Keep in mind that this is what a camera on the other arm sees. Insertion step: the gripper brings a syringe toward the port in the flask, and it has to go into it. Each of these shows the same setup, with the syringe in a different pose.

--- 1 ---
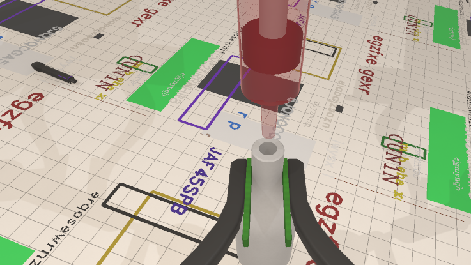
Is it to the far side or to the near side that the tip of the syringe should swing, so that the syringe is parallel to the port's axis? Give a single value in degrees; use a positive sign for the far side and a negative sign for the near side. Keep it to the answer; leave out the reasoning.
0.0
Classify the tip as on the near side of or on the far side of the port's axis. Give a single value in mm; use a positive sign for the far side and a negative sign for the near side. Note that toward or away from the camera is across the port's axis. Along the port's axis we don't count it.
0.0
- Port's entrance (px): [268, 148]
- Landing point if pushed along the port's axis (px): [268, 148]

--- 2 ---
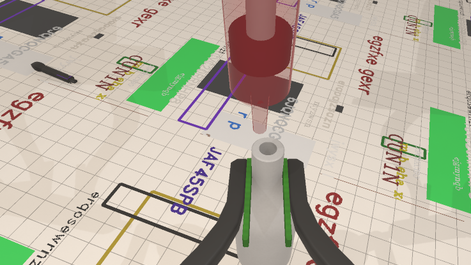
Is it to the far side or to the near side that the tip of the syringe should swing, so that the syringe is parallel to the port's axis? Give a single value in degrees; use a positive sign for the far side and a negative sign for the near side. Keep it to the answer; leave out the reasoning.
-6.3
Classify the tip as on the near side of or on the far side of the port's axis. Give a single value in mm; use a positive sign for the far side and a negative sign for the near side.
+0.1
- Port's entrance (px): [268, 148]
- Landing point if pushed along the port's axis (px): [259, 148]

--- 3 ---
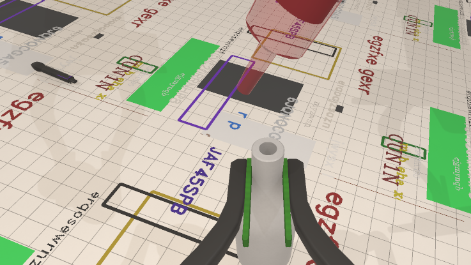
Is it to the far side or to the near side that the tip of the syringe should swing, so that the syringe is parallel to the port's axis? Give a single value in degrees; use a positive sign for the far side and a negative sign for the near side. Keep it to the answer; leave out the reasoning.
-1.5
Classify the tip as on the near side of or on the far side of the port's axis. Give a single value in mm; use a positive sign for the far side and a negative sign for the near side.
+0.7
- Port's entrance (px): [268, 148]
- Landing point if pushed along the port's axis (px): [245, 146]

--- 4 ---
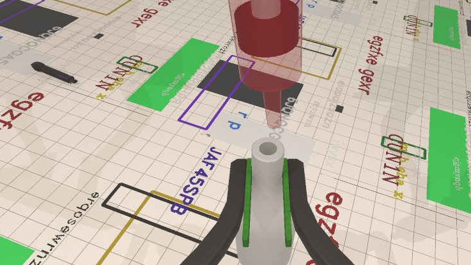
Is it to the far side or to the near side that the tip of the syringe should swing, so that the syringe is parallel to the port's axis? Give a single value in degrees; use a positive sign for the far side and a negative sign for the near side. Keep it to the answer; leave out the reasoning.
+0.2
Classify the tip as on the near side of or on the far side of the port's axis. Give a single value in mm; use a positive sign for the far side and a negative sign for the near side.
-0.7
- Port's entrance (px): [268, 148]
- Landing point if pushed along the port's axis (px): [272, 150]

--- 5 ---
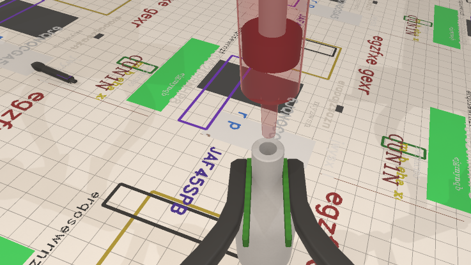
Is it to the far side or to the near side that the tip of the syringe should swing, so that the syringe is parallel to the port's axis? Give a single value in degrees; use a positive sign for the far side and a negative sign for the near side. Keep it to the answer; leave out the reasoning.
+0.5
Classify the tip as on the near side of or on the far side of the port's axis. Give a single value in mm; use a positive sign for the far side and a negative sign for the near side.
0.0
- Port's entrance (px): [268, 148]
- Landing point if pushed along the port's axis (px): [268, 148]

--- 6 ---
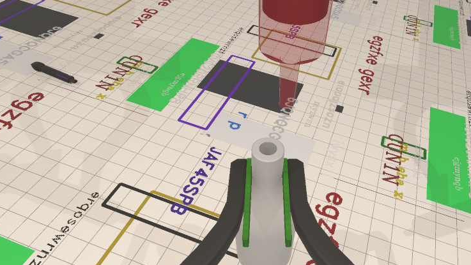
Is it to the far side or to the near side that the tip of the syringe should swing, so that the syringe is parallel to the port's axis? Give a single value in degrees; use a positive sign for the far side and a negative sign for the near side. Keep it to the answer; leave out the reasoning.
0.0
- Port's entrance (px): [268, 148]
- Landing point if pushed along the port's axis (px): [282, 149]

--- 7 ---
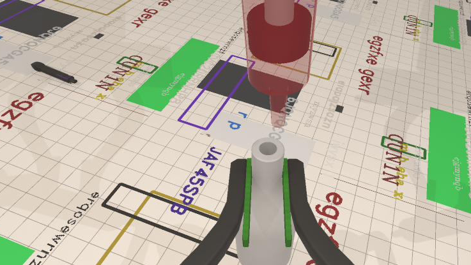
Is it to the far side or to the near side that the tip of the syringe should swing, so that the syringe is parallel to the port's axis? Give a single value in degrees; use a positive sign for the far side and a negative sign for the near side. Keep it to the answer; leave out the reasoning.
-4.0
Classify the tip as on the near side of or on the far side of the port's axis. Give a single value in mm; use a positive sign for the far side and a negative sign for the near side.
+0.7
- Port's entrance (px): [268, 148]
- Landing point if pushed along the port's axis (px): [276, 147]

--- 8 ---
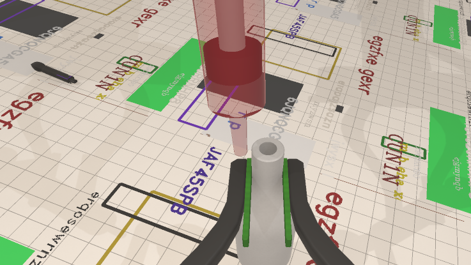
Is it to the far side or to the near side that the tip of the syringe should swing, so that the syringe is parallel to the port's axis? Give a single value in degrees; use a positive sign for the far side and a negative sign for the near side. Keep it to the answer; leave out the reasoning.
+8.2
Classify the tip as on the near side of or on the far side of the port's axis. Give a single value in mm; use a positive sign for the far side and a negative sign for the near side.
-3.6
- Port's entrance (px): [268, 148]
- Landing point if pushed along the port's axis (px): [241, 157]
